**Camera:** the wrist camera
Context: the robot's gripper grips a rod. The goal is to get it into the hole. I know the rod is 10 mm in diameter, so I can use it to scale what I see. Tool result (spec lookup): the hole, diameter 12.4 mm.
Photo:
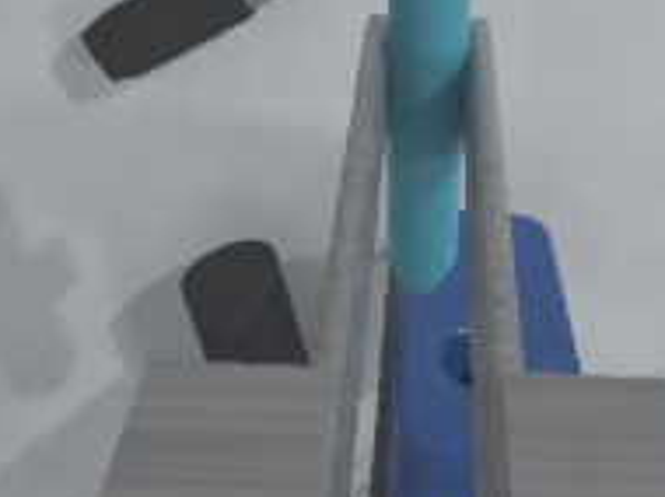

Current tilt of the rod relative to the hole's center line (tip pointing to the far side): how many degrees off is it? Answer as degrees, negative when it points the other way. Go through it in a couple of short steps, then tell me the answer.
If it were straight, the rod would be seen about 54° from end-on
It's seen about 43° from end-on
Its tail end leans 54 - 43 = 11° to the near side, so its tip points to the far side
Answer: +11
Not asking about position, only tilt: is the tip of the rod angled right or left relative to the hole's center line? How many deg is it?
3° right
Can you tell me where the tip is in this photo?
(420, 282)
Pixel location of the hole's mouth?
(480, 357)
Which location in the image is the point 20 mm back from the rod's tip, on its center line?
(423, 174)
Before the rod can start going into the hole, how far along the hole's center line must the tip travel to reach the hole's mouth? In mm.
12.1 mm
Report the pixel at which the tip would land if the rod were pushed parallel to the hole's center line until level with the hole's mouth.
(412, 351)
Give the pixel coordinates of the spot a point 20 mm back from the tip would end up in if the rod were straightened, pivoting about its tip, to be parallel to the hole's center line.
(434, 160)
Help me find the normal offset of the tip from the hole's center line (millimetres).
10.3
